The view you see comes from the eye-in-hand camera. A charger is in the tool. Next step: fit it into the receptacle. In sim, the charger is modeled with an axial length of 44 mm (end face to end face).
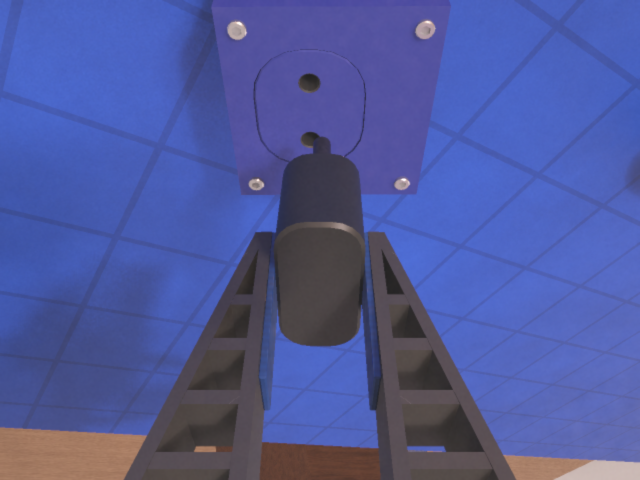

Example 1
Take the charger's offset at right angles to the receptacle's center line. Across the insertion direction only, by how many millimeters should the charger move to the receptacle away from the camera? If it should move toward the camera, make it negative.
-4.6 mm
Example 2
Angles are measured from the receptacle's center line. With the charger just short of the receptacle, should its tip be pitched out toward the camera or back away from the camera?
Out toward the camera
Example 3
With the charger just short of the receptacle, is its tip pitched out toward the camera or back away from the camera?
Back away from the camera
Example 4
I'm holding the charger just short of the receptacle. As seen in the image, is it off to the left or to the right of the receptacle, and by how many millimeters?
To the right, 3.4 mm
